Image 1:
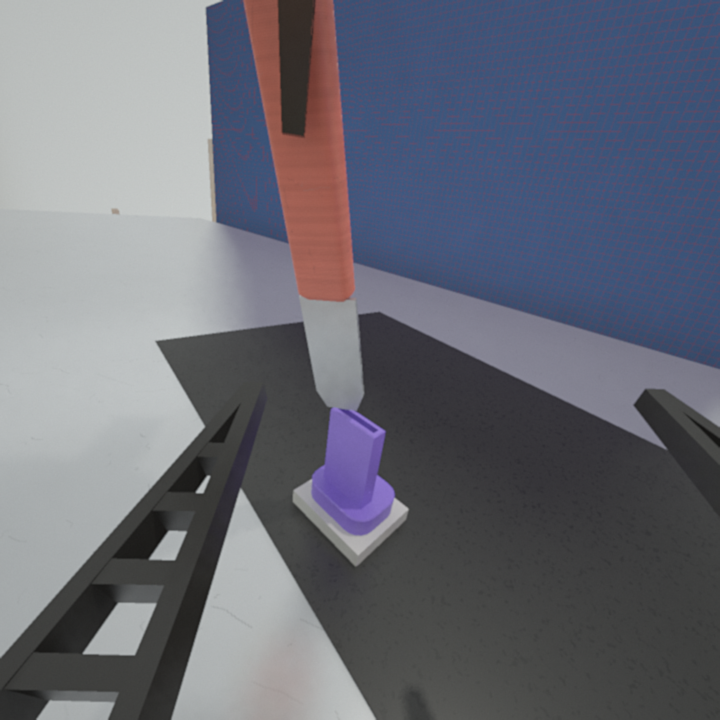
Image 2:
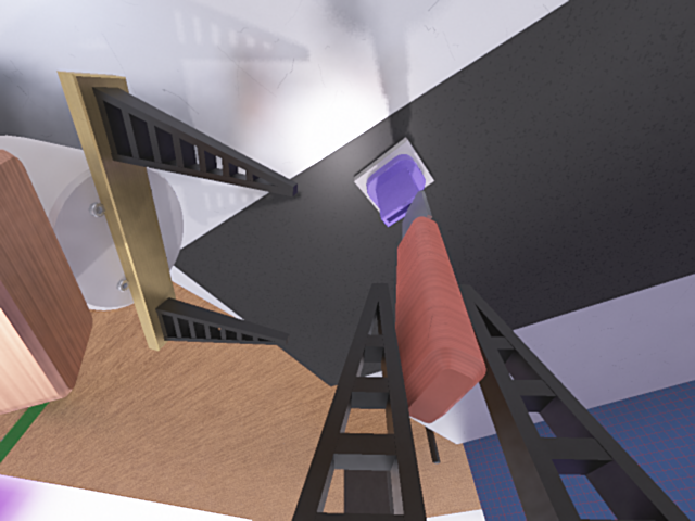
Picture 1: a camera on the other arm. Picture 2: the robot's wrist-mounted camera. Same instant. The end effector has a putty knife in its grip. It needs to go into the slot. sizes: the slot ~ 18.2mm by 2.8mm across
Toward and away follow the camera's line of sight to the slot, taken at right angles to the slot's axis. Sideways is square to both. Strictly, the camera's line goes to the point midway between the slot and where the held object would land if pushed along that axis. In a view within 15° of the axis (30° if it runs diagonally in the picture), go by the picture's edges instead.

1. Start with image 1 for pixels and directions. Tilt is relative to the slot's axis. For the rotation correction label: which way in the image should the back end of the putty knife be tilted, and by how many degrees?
Right, 10°

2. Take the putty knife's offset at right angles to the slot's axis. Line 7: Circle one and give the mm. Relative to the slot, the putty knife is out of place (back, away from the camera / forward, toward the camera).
Back, away from the camera, 2.4 mm

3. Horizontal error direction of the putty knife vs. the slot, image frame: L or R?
L

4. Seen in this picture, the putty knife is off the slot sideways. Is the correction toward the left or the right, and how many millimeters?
Toward the right, 6.2 mm

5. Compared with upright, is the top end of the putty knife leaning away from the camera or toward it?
toward

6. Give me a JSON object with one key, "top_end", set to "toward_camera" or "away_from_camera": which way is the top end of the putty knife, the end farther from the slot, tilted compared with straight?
{"top_end": "toward_camera"}

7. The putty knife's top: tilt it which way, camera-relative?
Away from the camera.

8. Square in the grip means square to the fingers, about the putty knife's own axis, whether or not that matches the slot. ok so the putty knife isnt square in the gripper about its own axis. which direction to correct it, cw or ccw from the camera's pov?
ccw

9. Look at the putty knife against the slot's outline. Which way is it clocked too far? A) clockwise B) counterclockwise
B

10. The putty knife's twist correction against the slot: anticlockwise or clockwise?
The twist correction is clockwise.
